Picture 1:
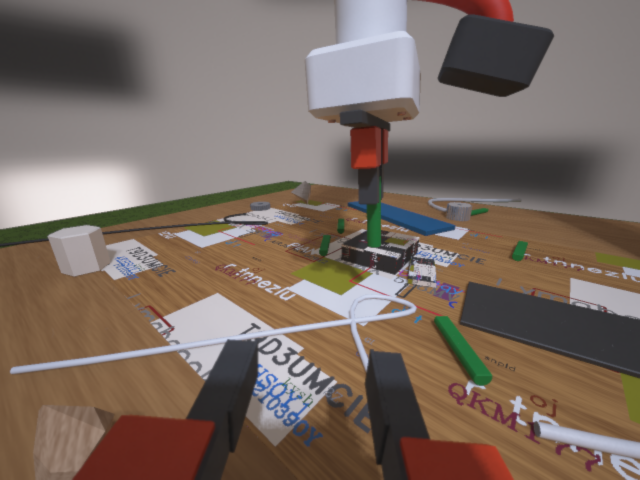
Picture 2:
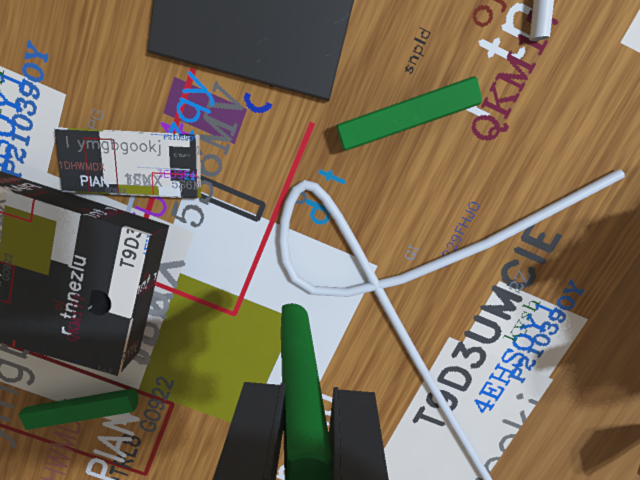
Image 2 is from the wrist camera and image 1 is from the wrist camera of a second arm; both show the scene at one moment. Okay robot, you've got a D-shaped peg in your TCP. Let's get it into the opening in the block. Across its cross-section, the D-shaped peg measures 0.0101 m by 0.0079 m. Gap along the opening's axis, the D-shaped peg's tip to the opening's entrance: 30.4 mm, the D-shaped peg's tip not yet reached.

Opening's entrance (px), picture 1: (372, 246)
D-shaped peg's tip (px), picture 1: (374, 245)
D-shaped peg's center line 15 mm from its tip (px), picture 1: (374, 226)
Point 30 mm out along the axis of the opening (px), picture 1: (374, 218)
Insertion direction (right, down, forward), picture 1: [0.00, 0.94, 0.35]
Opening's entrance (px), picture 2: (97, 302)
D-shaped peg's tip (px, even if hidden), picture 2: (291, 318)
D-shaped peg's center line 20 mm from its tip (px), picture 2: (294, 360)
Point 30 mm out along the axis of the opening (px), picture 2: (39, 344)
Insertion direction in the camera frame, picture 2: [0.01, -0.26, 0.97]
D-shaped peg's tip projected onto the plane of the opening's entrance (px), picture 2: (297, 280)
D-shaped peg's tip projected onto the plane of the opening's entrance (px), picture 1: (371, 281)

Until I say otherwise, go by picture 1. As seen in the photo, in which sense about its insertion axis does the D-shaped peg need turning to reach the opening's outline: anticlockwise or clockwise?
clockwise

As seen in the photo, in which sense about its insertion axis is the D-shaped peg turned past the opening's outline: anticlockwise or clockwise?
anticlockwise

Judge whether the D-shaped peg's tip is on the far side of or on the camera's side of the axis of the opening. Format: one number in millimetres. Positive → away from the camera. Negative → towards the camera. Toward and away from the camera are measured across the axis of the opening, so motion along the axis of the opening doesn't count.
-75.6

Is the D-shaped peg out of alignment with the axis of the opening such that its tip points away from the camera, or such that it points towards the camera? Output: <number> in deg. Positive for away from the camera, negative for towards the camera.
6

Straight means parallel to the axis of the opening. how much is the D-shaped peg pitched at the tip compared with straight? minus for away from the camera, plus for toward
-6°

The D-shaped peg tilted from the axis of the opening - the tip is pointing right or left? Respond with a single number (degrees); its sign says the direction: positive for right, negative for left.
4

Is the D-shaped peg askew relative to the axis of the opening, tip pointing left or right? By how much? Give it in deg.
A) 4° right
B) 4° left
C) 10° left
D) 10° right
A

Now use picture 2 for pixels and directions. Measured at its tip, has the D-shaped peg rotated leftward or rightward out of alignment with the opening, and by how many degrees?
Leftward, 7°
